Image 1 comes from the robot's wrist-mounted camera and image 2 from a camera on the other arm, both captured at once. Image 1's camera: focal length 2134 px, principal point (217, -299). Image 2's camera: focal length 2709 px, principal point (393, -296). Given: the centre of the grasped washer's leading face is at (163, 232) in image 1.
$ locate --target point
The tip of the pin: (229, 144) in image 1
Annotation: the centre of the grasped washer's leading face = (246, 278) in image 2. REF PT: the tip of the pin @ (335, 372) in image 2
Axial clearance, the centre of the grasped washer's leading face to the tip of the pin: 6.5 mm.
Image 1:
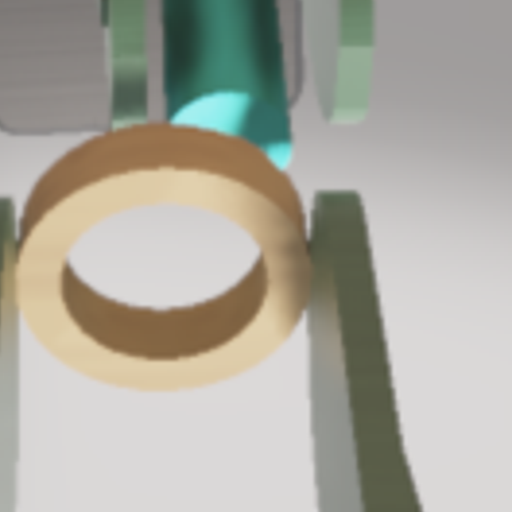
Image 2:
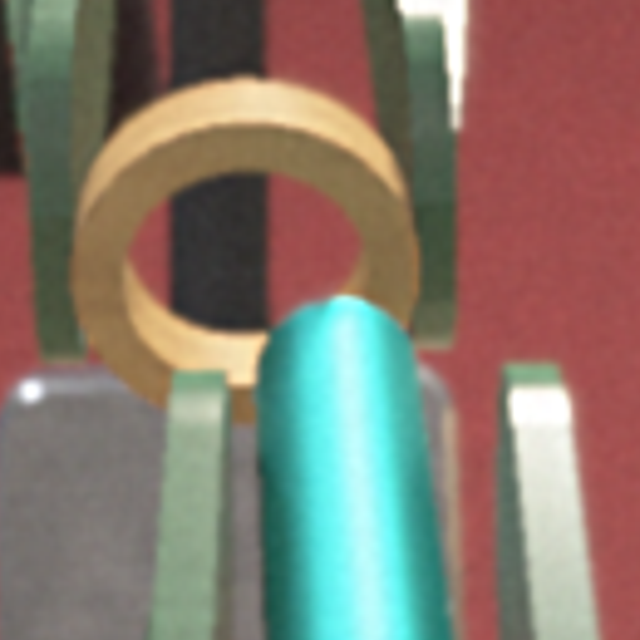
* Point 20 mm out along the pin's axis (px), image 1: (242, 344)
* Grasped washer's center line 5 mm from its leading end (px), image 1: (164, 281)
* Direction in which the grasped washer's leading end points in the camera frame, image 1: [-0.04, -0.48, 0.88]
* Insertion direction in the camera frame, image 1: [-0.04, -0.48, 0.88]
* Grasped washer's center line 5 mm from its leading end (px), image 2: (244, 235)
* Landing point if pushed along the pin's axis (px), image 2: (248, 338)
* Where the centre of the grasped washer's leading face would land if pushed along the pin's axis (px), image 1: (161, 171)

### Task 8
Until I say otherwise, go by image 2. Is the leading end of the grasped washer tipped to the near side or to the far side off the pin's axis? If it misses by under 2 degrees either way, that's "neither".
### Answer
neither

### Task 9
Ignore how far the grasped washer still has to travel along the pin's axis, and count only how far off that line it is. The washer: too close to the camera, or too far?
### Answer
Too close

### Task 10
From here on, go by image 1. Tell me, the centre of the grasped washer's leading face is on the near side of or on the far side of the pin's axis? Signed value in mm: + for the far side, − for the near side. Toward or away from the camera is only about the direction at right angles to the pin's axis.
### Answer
+2

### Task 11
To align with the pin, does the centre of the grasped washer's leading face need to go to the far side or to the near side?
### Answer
Near side
